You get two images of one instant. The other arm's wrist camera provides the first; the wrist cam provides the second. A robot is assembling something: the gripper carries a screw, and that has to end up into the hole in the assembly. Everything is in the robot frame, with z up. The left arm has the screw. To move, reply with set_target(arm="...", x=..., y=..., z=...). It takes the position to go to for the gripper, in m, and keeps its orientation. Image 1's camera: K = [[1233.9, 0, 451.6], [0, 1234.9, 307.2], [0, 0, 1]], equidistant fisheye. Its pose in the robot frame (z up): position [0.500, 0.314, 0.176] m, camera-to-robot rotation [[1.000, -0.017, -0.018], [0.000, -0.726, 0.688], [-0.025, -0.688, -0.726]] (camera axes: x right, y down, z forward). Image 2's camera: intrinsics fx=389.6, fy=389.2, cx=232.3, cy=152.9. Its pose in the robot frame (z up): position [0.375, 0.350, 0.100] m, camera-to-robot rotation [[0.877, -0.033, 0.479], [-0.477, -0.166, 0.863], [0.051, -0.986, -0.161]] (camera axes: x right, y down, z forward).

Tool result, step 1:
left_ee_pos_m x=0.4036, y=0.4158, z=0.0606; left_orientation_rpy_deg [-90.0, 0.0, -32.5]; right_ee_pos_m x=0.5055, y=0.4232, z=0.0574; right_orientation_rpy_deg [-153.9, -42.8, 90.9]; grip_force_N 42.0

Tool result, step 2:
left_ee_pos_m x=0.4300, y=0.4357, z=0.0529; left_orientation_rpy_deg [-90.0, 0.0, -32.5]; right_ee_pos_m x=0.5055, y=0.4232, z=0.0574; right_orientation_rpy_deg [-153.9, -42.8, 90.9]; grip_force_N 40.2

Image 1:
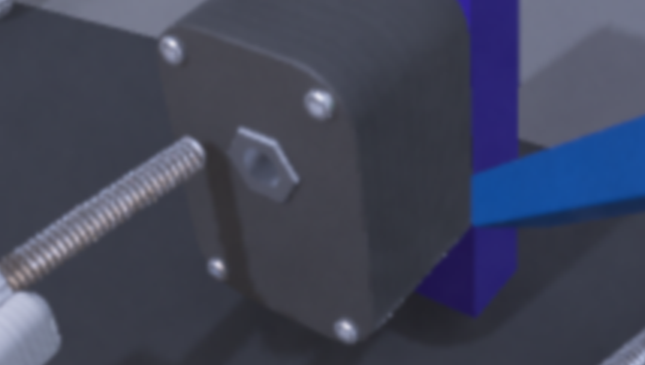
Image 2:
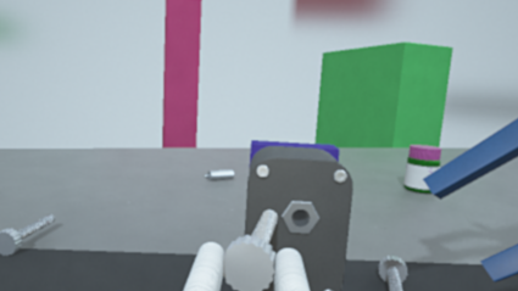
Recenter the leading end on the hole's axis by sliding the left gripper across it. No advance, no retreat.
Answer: set_target(arm="left", x=0.4399, y=0.4294, z=0.0527)
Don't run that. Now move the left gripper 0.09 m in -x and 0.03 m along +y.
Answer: set_target(arm="left", x=0.3400, y=0.4657, z=0.0529)
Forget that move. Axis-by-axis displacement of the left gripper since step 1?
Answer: x=0.0264, y=0.0199, z=-0.0077
